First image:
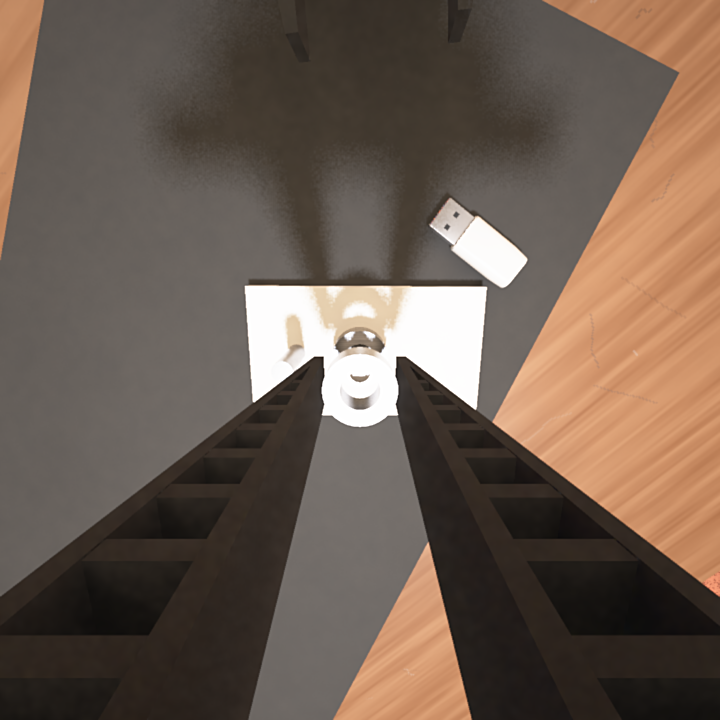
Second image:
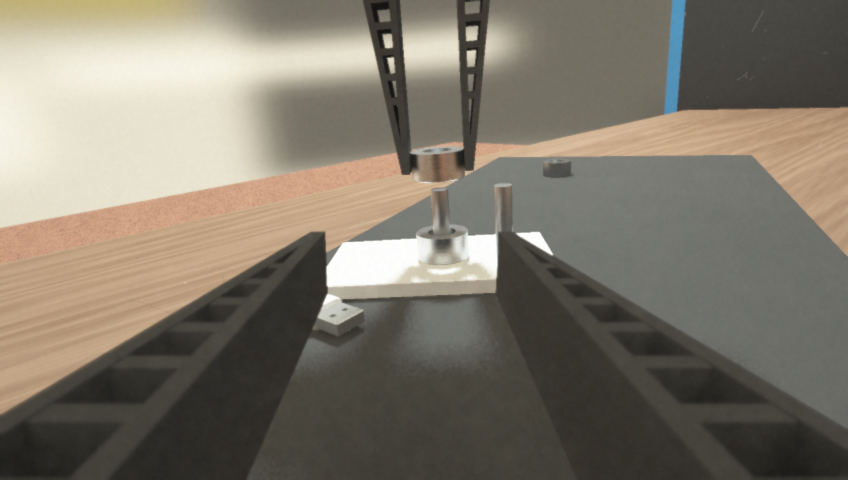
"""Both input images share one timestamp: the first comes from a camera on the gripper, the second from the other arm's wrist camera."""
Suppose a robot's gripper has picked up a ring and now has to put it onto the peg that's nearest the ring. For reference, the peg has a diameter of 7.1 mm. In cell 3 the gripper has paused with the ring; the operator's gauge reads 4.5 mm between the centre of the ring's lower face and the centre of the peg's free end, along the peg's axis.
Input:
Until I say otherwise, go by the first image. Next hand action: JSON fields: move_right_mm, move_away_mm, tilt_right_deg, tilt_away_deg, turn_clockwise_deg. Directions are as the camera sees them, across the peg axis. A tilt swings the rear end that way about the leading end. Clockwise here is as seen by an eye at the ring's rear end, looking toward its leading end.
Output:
{"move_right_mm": 0.0, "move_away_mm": -1.3, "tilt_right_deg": 0, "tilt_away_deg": 0, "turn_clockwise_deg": 0}
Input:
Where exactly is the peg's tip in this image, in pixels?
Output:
[359, 372]
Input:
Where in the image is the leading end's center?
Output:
[359, 380]
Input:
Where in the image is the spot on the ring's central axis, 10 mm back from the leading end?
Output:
[360, 390]
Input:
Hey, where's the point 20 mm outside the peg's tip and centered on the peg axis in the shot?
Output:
[359, 392]
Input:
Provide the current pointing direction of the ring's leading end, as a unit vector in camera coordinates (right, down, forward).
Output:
[0.00, -0.24, 0.97]
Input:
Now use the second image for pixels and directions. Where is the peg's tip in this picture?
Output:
[439, 189]
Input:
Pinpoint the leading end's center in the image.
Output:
[438, 177]
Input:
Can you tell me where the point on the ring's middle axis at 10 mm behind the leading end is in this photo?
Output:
[436, 152]
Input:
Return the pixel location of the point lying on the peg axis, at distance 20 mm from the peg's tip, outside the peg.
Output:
[436, 138]
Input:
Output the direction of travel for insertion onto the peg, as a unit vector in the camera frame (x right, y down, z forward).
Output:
[0.08, 0.95, 0.30]
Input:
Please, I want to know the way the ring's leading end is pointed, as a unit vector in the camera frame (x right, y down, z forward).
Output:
[0.08, 0.95, 0.30]
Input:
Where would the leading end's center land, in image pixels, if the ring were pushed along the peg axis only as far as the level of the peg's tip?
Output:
[439, 188]
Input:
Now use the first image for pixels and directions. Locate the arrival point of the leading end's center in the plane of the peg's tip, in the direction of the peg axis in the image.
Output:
[359, 376]
